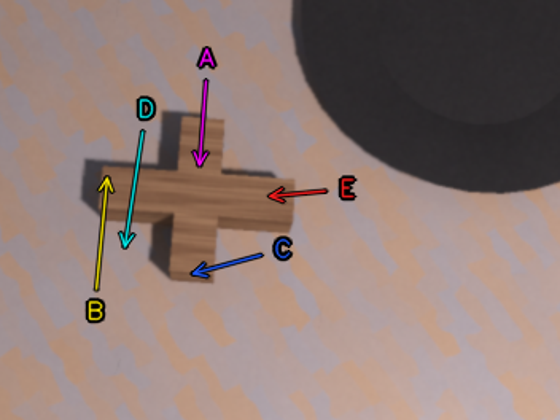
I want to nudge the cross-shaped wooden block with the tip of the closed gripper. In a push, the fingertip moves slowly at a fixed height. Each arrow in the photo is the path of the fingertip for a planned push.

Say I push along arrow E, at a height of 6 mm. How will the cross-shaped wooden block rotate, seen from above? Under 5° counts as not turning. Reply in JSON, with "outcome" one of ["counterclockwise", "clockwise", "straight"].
{"outcome": "straight"}
